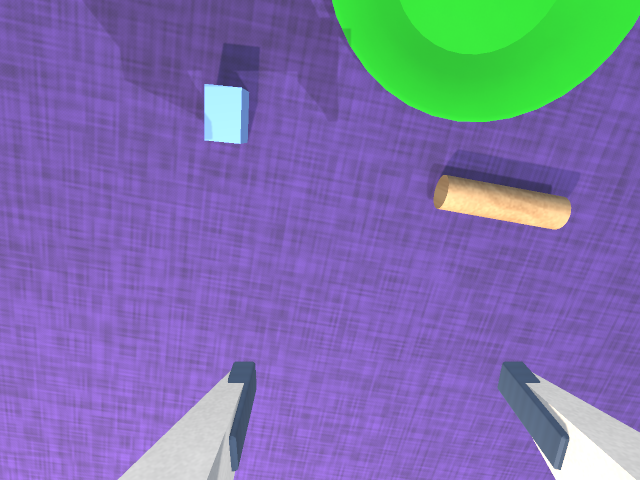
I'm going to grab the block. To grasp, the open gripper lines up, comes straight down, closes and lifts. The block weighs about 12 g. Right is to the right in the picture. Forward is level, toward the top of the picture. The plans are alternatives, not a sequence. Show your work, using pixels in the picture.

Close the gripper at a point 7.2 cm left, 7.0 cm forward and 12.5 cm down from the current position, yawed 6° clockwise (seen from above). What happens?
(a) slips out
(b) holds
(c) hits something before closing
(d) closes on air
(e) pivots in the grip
Open fingertips: [156, 110] and [276, 125]
Their height above the table: 2.5 cm
Way in: clear.
Between the pads: nothing. They close 0.3 cm short of it.
Answer: d

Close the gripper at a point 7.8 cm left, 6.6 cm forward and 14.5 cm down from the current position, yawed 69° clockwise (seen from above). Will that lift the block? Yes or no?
Open fingertips: [190, 70] and [238, 177]
Their height above the table: 0.6 cm
Way in: clear.
The fingers overlap it by 1.6 cm from their tips.
They meet a corner or a slope.
That's too steep for friction to hold.
Answer: No

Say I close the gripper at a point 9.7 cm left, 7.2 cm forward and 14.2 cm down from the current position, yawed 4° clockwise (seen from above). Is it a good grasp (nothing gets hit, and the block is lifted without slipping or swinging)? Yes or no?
Open fingertips: [123, 110] and [235, 120]
Their height above the table: 0.9 cm
Way in: a finger hits the block at [231, 112].
Answer: No

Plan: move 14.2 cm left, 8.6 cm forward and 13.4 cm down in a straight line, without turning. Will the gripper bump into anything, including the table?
Path of the gripper's tip: [378, 374] to [93, 87]
Height above the table: 15.1 cm to 1.6 cm
Nothing is in the way.
Answer: No
